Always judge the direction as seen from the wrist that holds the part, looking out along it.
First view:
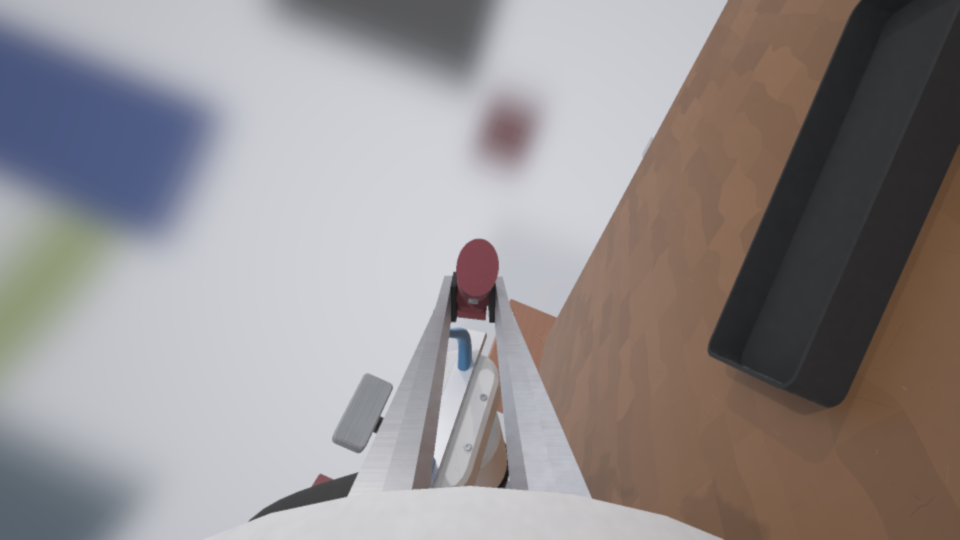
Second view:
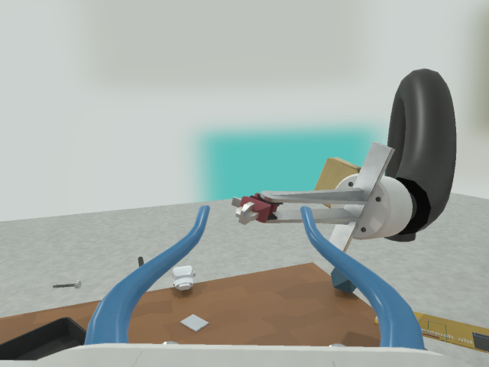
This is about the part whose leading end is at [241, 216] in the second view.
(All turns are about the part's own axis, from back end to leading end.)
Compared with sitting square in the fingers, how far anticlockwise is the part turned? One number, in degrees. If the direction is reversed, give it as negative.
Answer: -5
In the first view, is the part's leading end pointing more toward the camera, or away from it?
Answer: away
